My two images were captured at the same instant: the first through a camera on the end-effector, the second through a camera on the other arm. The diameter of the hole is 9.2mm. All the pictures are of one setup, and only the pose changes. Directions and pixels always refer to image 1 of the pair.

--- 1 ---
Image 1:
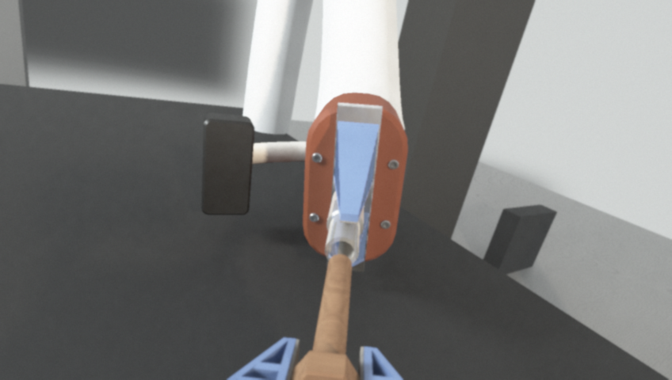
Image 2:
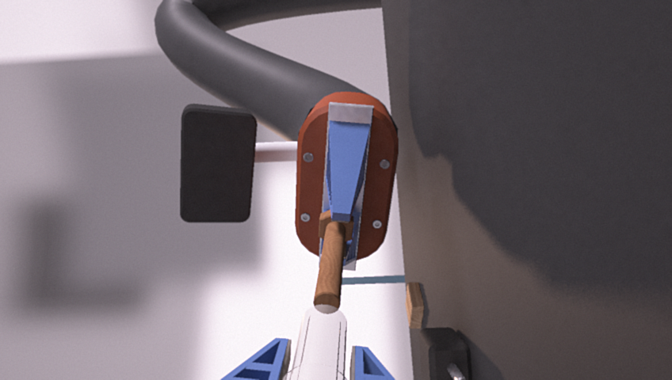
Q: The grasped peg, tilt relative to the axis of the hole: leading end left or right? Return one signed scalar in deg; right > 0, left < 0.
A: 0.0
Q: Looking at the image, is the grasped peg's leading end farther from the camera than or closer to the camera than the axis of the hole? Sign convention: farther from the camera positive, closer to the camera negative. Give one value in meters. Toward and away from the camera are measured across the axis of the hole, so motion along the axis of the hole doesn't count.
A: 0.0000
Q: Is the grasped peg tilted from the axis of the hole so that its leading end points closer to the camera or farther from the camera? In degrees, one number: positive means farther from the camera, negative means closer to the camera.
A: 0.0
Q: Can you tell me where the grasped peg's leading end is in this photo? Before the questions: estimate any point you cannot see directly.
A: [340, 263]
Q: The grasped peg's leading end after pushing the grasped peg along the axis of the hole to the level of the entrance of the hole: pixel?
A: [341, 251]
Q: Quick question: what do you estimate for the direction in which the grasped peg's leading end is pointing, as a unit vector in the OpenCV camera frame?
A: [0.08, -0.37, 0.92]
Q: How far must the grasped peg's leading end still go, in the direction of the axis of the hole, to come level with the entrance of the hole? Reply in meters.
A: 0.0079 m

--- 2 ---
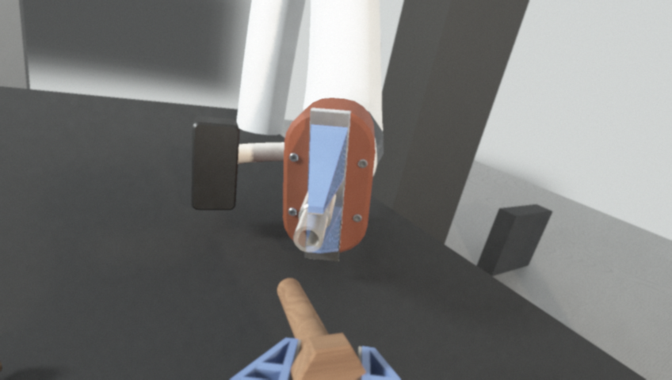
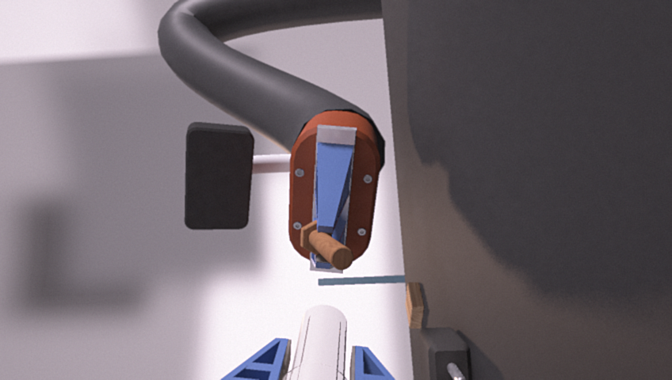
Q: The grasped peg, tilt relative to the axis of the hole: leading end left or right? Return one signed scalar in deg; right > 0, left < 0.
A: -17.0
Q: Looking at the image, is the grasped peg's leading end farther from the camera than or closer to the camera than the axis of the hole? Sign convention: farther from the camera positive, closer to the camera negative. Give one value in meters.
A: 0.0041
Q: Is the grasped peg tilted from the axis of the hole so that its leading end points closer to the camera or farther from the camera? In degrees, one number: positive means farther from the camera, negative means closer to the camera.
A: 21.0
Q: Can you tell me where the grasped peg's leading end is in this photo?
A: [288, 288]
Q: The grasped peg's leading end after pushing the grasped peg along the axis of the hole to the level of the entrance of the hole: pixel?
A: [302, 246]
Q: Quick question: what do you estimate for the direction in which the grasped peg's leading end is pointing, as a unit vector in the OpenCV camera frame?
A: [-0.31, -0.12, 0.94]
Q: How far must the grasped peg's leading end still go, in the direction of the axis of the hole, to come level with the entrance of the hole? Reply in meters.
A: 0.0294 m

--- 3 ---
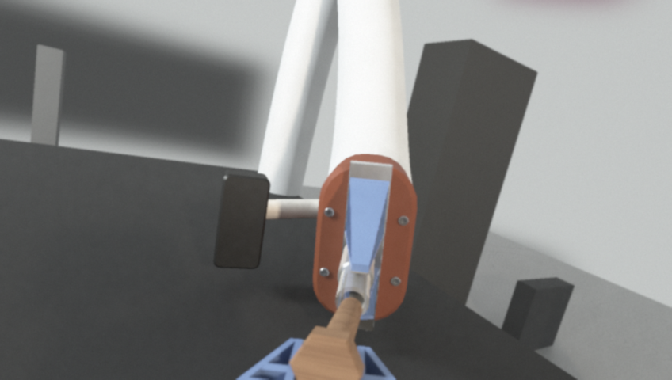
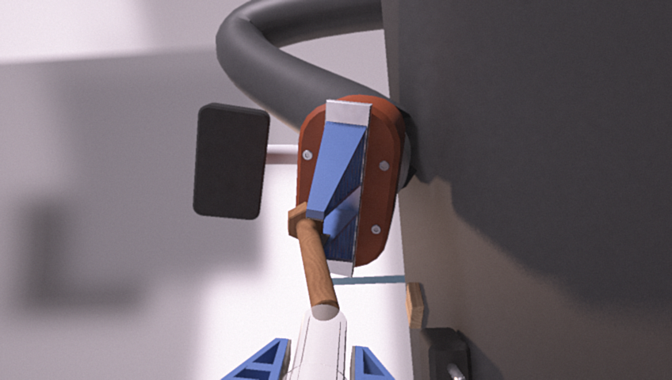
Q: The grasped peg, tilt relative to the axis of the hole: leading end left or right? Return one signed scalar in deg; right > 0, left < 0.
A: 4.1
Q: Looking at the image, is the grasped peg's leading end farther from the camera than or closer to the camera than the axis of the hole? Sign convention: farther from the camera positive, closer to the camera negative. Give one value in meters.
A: 0.0001
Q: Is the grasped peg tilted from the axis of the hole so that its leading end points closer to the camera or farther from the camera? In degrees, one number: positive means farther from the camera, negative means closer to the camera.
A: 14.8
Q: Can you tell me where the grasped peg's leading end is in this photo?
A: [351, 308]
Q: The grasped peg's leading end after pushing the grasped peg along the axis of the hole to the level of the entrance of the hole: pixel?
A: [351, 302]
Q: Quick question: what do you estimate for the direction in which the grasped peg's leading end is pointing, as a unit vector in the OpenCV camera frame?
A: [0.15, 0.07, 0.99]
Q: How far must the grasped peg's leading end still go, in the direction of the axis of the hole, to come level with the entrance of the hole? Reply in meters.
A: 0.0046 m

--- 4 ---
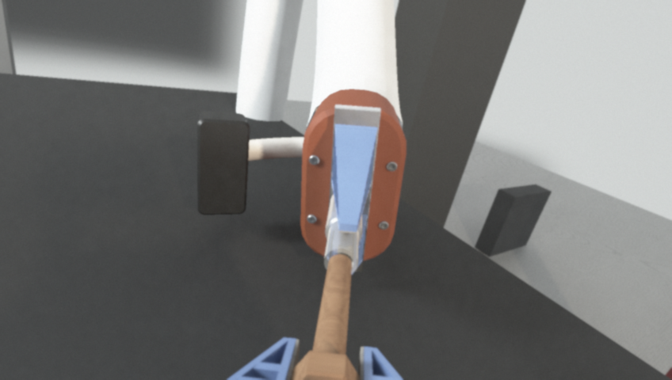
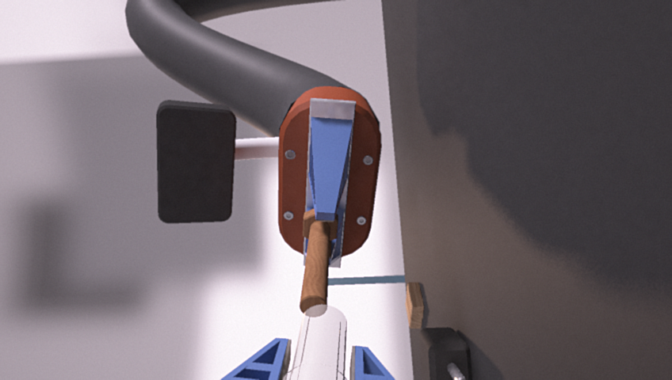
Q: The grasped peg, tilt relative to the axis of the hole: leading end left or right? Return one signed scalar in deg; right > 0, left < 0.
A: 1.0
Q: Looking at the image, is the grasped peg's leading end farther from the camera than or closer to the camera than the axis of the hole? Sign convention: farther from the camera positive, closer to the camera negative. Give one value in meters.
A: -0.0038
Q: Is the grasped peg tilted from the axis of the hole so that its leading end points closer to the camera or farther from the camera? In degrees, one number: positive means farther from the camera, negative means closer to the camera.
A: 3.1
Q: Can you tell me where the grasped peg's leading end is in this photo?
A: [340, 263]
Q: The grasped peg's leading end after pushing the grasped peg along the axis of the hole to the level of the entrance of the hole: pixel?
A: [341, 254]
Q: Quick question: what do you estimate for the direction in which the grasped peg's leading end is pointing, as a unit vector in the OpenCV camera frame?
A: [0.08, -0.37, 0.92]
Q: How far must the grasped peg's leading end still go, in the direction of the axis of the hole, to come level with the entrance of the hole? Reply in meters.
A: 0.0056 m

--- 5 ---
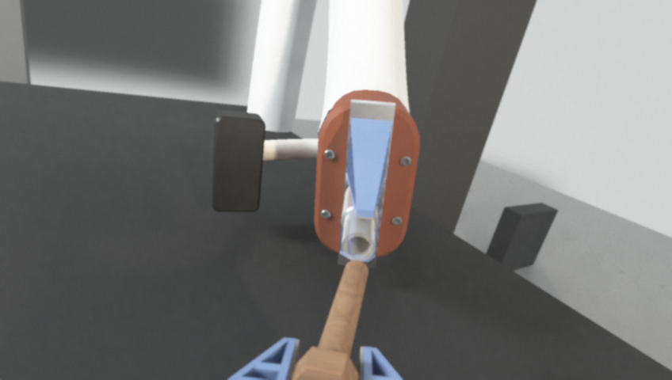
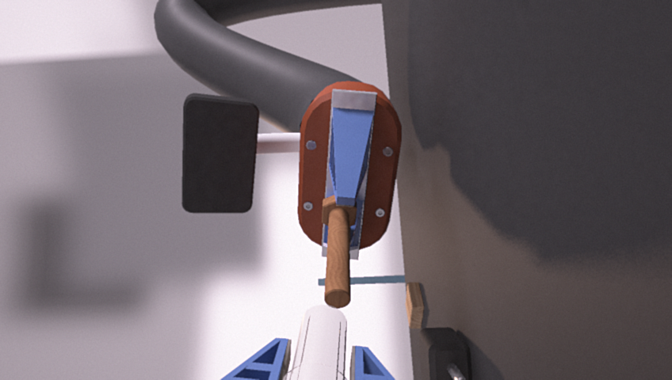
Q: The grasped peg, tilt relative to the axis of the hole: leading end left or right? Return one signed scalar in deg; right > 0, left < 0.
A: 6.8
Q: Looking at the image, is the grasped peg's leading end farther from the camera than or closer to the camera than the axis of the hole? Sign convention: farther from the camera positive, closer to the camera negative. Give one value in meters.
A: 0.0031
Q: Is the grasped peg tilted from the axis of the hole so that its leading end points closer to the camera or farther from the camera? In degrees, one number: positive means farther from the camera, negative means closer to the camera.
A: 3.1
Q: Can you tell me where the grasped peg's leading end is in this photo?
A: [356, 270]
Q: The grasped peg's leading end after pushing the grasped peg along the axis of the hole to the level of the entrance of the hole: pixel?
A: [357, 254]
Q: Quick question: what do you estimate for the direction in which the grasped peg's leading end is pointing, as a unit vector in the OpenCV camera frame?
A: [0.20, -0.32, 0.93]
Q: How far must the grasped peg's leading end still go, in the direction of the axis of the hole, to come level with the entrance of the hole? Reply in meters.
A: 0.0102 m
